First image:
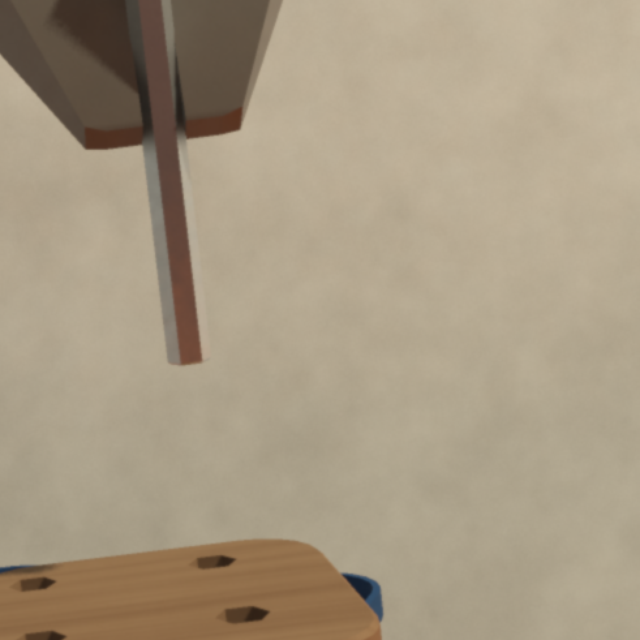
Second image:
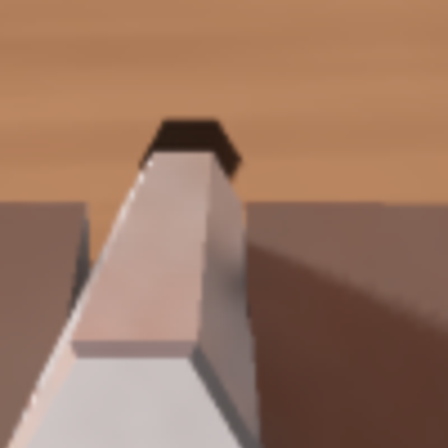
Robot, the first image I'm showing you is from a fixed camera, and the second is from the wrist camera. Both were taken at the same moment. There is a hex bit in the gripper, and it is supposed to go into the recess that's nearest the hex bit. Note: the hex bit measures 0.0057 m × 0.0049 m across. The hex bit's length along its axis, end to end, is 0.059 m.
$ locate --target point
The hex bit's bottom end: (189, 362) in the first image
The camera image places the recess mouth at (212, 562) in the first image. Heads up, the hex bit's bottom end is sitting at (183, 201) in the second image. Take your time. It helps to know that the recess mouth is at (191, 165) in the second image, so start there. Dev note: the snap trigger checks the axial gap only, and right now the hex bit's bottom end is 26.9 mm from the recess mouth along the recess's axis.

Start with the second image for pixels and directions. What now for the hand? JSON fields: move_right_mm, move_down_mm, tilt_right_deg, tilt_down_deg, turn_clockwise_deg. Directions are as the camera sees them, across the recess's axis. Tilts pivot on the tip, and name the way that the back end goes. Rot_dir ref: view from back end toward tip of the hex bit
{"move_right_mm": 0.0, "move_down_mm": 0.3, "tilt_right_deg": 0, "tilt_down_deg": 0, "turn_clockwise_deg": -1}
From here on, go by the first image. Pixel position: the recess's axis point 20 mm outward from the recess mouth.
(195, 413)
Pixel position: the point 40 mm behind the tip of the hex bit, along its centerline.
(154, 54)
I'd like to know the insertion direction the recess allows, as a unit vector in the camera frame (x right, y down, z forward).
[0.13, 0.99, 0.10]
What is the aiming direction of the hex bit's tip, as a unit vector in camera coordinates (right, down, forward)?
[0.13, 0.99, 0.10]
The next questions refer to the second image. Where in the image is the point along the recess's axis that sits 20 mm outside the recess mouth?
(185, 194)
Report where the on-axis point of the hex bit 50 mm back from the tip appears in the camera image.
(147, 380)
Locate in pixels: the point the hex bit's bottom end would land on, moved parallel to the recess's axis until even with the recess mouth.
(191, 160)
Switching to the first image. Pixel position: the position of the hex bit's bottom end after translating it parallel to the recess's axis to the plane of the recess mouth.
(212, 562)
